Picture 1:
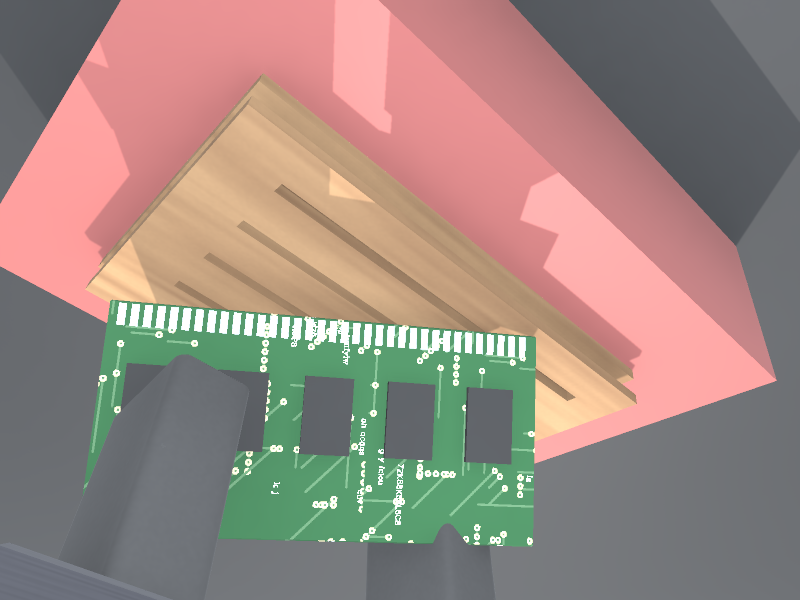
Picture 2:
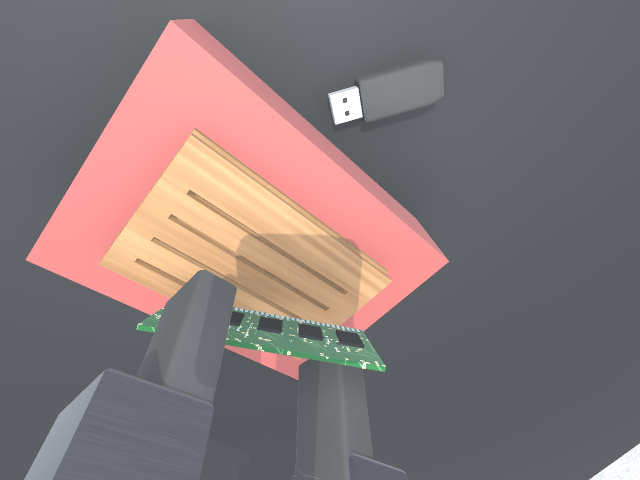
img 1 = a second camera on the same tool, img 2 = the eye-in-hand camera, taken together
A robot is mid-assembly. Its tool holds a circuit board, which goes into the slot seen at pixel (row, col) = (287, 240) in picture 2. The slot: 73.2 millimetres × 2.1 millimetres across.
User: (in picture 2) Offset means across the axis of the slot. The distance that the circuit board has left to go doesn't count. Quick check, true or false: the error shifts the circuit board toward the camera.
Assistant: False
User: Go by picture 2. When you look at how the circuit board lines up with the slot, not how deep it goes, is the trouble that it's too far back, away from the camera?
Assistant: Yes
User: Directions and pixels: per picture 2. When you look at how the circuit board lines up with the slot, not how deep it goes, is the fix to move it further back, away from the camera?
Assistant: No
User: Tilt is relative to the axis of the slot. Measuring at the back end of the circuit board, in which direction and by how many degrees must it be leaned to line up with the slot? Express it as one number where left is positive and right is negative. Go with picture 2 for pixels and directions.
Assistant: -6°
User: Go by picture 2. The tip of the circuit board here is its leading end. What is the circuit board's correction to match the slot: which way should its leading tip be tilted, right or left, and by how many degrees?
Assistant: Left, 6 degrees
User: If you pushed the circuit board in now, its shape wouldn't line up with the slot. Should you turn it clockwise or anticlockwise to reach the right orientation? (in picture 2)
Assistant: Turn it clockwise.
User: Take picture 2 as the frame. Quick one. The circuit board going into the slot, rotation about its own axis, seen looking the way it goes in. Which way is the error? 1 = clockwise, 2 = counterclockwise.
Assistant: 2
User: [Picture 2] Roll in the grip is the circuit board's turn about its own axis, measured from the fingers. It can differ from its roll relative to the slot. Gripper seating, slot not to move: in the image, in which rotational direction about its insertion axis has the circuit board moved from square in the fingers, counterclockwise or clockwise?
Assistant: Counterclockwise
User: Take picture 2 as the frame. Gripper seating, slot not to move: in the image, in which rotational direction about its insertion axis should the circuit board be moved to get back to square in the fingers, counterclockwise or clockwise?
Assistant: Clockwise
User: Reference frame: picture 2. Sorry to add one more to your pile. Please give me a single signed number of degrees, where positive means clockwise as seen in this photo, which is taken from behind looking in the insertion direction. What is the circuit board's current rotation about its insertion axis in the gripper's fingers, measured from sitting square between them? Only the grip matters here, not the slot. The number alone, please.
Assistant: -24
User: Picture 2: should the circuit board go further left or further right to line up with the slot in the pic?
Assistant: further left
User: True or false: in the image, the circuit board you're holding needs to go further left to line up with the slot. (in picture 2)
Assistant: True
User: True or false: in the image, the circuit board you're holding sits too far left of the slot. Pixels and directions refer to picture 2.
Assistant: False
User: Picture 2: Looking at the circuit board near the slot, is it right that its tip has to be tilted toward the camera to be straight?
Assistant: Yes
